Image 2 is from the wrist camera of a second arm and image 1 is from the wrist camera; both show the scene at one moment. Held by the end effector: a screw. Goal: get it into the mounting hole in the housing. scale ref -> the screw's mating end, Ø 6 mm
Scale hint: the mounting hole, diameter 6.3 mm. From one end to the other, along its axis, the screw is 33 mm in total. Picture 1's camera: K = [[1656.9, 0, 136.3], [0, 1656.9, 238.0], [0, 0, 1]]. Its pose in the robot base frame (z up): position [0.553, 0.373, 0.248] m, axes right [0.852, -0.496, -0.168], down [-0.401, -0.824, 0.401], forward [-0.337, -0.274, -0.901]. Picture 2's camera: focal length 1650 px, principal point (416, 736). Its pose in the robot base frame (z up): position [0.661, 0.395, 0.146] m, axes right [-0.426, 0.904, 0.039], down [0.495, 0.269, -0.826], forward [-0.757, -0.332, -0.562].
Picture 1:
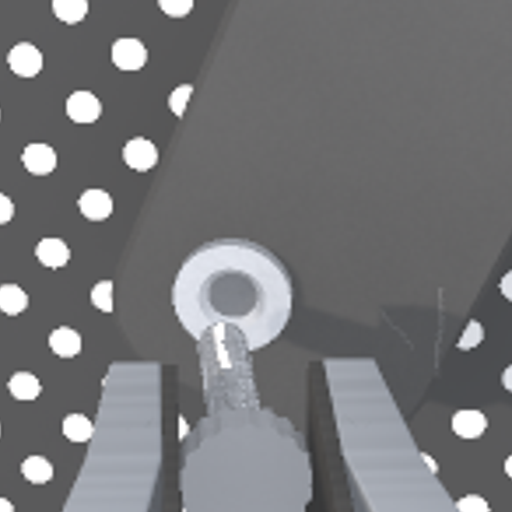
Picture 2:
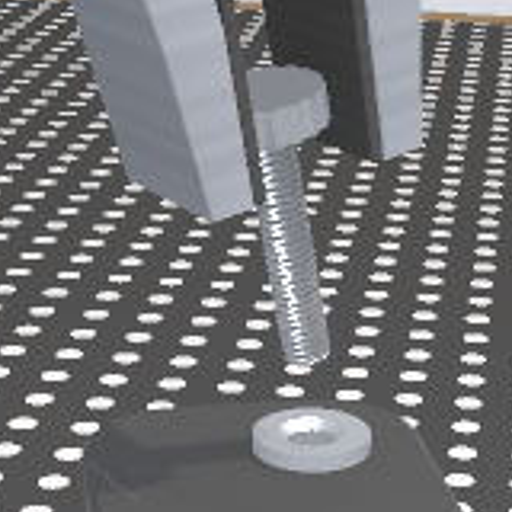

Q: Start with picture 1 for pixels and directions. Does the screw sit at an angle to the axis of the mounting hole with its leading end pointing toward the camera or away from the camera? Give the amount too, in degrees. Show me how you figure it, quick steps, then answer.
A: Leading end at (222, 342)
30 mm back along its center line: (243, 471)
If it were straight, that would be at (187, 472)
The difference has a component of 12.6 px toward the camera
At about 8.07 px/mm, that's 12.6 / 8.07 = 1.6 mm
Its back end leans asin(1.6 / 30) = 3° that way, so its leading end points away from the camera
So: 3 degrees away
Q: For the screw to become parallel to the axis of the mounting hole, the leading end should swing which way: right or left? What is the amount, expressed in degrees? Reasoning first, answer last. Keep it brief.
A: Leading end at (222, 342)
30 mm back along its center line: (243, 471)
If it were straight, that would be at (187, 472)
The difference has a component of 53.9 px right
At about 9.54 px/mm, that's 53.9 / 9.54 = 5.6 mm
Its back end leans asin(5.6 / 30) = 11° that way, so its leading end points left
So: 11 degrees right
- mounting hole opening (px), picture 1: (231, 299)
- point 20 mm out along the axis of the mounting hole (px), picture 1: (211, 374)
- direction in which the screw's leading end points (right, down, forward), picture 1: [-0.03, -0.40, 0.92]
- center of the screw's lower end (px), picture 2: (307, 354)
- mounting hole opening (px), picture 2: (311, 431)
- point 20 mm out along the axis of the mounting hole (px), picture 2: (312, 276)
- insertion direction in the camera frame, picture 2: [-0.04, 0.83, 0.56]
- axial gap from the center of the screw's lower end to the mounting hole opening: 9.8 mm
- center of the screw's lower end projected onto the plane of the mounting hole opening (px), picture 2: (307, 428)
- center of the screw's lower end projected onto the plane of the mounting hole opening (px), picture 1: (231, 306)
